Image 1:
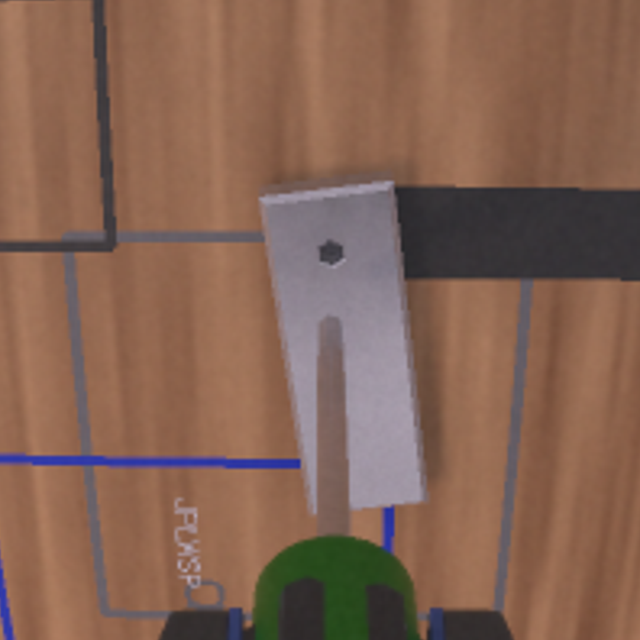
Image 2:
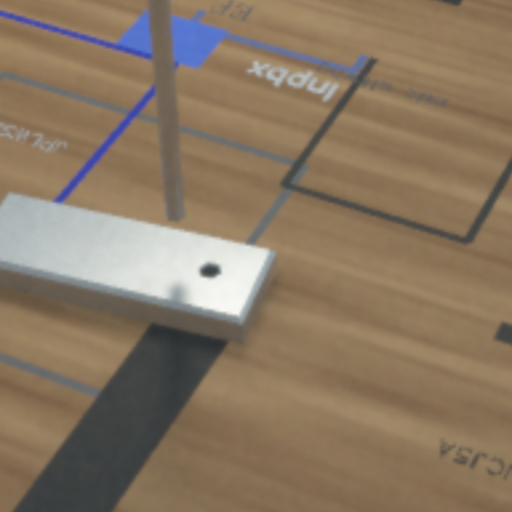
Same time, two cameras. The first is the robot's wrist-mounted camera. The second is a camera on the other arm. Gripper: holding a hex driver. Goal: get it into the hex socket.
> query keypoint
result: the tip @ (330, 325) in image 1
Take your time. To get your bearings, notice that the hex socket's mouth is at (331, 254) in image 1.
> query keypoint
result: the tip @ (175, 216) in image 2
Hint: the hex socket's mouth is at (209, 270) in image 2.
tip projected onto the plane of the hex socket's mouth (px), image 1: (329, 295)
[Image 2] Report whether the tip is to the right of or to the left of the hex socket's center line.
left
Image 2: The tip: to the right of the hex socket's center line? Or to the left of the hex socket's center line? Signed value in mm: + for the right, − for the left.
-5.5
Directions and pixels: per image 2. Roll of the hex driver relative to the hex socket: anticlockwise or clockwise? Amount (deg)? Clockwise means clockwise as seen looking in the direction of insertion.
Hard to tell from this view: probably between 1 deg clockwise and 31 deg anticlockwise. A closer look or another angle would help.
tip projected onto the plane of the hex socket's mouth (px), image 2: (178, 259)
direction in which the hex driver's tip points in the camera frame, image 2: [0.02, 0.68, 0.73]
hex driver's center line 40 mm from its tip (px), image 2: (161, 30)
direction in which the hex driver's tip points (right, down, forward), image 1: [-0.01, -0.40, 0.92]
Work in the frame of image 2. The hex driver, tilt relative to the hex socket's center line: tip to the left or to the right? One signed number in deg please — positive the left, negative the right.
0
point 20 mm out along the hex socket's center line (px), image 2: (205, 187)
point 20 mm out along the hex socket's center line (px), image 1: (332, 311)
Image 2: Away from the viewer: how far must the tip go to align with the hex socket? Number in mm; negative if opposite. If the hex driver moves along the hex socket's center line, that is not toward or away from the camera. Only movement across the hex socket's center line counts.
-3.4
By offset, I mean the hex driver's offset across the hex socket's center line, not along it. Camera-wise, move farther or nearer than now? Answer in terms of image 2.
Nearer
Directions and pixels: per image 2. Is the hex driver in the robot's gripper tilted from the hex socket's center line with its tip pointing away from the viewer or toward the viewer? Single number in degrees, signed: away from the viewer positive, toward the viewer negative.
0
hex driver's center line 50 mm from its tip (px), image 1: (333, 531)
